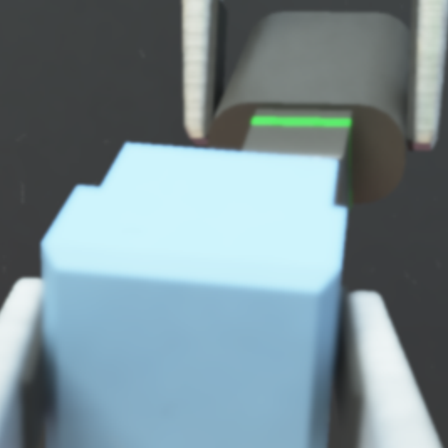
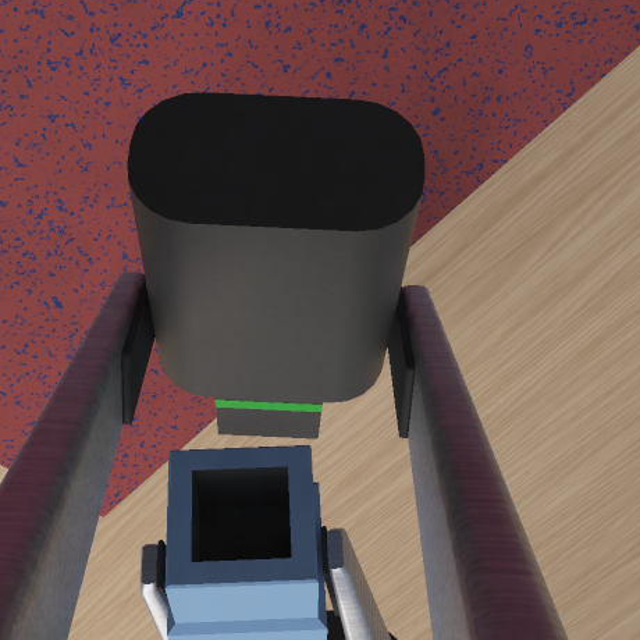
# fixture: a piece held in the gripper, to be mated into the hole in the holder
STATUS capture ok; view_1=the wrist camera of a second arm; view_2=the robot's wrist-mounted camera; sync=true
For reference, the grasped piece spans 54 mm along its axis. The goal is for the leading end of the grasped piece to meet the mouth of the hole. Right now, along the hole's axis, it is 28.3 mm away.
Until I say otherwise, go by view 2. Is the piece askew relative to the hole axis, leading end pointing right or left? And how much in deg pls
2° left

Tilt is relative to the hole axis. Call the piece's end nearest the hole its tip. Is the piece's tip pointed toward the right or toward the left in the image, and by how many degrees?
Toward the left, 2°

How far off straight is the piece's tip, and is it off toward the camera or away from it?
6°, away from the camera

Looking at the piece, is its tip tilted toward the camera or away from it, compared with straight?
away

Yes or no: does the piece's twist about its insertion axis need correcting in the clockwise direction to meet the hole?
No

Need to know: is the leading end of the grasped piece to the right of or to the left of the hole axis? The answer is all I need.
right

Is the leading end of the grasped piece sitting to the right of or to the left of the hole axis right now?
right

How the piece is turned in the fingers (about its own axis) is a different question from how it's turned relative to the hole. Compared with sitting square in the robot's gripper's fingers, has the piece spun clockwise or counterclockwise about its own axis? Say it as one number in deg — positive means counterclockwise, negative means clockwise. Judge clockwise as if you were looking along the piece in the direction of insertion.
0

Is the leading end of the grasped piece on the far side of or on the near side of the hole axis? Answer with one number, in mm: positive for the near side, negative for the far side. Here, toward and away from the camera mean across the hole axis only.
-5

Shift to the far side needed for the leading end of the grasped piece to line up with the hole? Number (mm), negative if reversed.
-5

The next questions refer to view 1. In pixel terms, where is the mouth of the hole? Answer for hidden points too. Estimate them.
[227, 247]

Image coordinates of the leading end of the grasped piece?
[292, 201]

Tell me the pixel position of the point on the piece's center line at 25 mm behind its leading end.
[312, 125]

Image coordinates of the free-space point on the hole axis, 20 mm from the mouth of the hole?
[246, 184]

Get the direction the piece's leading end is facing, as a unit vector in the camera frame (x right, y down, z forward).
[-0.15, 0.49, -0.86]

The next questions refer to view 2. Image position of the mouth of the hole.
[240, 513]

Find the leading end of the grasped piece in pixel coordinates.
[270, 393]

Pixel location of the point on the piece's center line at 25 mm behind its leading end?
[272, 305]

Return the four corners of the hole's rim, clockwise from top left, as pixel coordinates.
[192, 470], [288, 466], [291, 558], [191, 562]

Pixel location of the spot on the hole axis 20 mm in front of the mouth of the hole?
[233, 455]

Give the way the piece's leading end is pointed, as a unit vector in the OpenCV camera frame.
[-0.02, 0.49, 0.87]

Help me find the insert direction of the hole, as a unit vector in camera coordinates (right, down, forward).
[0.02, 0.57, 0.82]

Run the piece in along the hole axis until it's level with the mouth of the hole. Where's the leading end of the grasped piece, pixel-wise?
[275, 481]

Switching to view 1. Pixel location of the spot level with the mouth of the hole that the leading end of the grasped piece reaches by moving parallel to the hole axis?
[274, 292]

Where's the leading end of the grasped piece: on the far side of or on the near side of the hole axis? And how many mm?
4 mm to the far side

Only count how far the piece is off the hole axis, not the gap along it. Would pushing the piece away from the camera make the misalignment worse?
Yes
